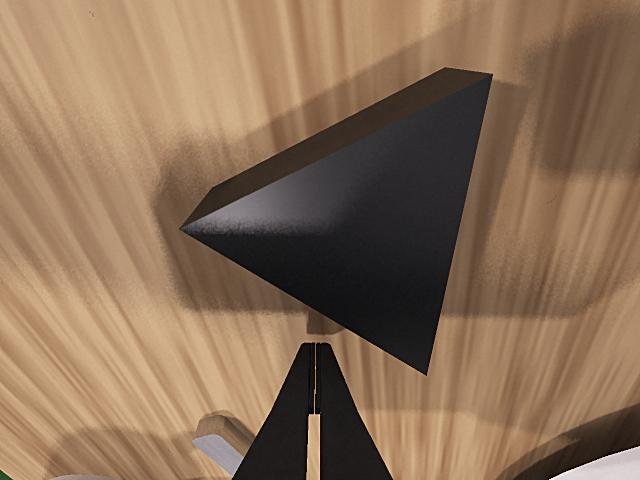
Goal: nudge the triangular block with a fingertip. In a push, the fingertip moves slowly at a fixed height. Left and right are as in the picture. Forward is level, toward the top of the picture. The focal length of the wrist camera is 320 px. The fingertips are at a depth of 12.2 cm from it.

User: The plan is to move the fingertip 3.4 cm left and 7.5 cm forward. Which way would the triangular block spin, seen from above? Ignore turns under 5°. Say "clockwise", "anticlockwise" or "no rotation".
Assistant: clockwise
